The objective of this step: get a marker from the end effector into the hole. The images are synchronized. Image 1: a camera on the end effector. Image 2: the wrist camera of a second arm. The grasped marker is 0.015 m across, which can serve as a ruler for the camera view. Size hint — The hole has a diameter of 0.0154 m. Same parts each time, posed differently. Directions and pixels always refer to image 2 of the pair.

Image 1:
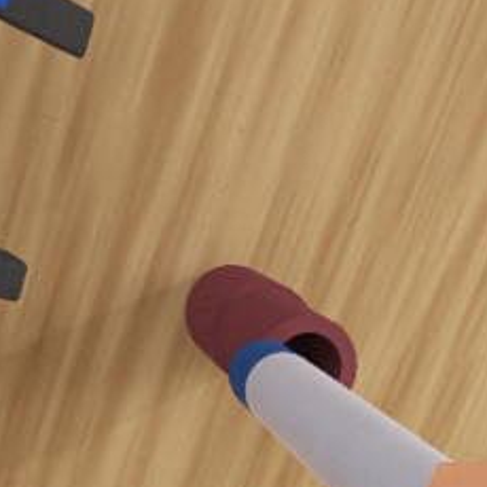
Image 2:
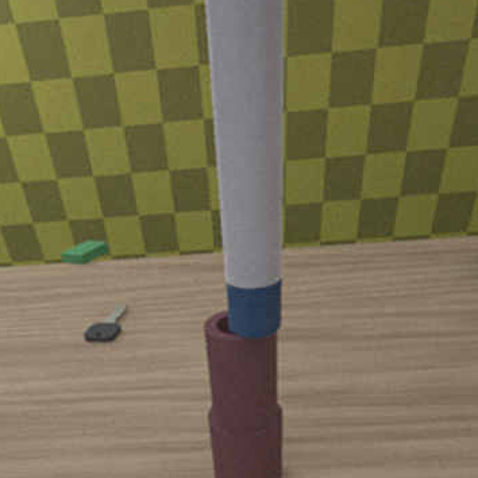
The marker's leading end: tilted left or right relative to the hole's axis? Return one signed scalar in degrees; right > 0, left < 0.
0
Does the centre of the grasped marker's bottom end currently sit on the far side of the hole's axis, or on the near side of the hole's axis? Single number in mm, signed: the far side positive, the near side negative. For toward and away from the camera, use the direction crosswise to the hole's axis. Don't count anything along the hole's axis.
-10.1
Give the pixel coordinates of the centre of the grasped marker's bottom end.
(255, 327)
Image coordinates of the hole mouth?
(240, 323)

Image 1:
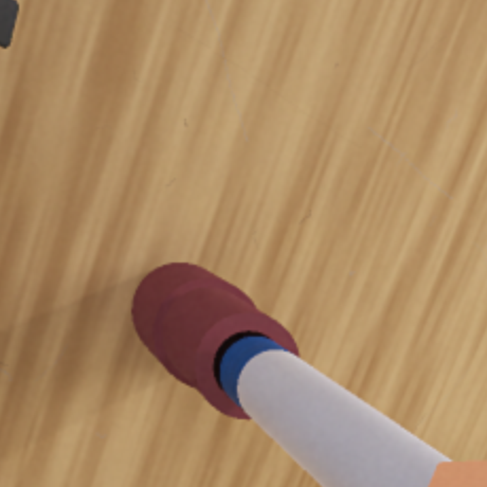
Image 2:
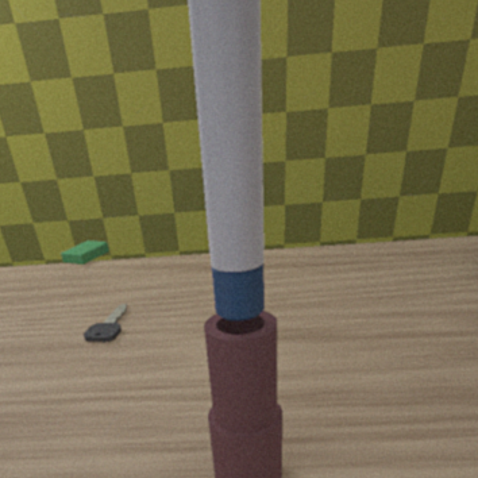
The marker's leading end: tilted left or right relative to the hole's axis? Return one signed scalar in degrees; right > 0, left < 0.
0
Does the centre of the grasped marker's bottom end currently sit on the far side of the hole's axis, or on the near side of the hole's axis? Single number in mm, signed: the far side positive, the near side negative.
0.0
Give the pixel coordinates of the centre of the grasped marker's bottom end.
(239, 311)
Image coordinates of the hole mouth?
(240, 323)

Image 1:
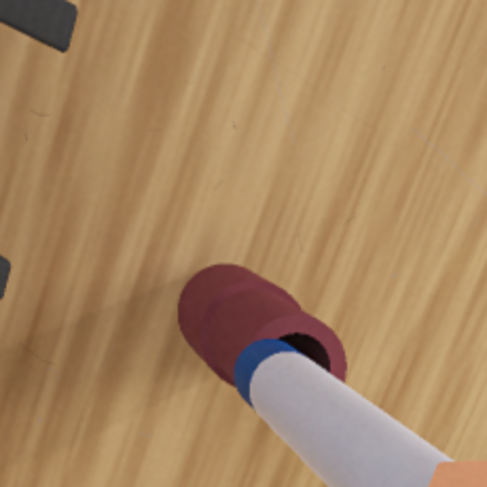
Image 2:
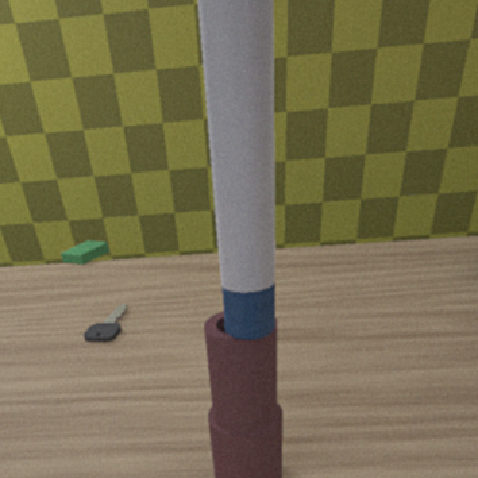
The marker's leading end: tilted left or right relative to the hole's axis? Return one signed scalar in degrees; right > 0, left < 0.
0
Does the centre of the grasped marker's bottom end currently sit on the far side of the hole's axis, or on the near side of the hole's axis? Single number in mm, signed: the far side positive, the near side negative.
-5.6
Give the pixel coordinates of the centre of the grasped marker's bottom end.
(250, 330)
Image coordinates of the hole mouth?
(240, 323)

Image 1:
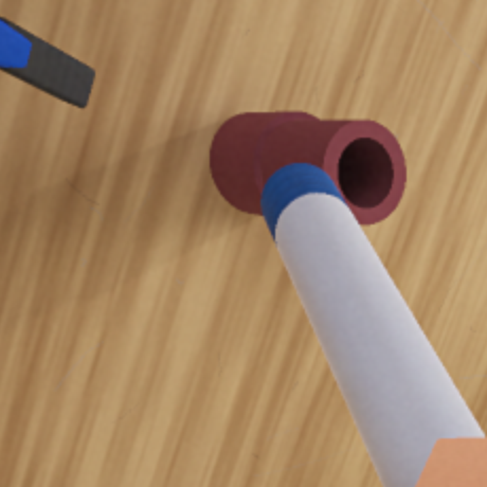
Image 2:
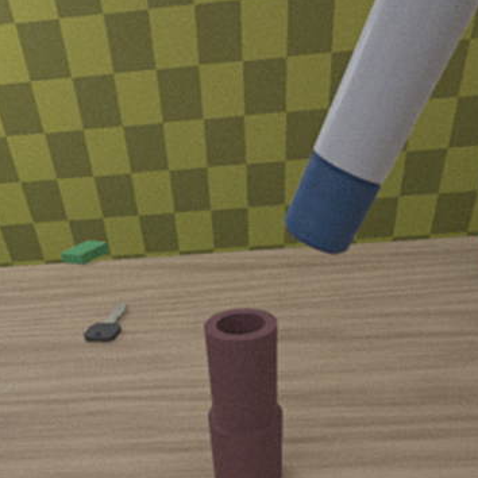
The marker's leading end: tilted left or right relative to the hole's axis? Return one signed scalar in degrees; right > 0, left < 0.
-24
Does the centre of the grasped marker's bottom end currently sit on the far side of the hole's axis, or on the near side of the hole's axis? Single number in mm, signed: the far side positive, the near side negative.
-27.9
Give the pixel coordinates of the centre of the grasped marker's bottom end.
(314, 238)
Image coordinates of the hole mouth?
(240, 323)
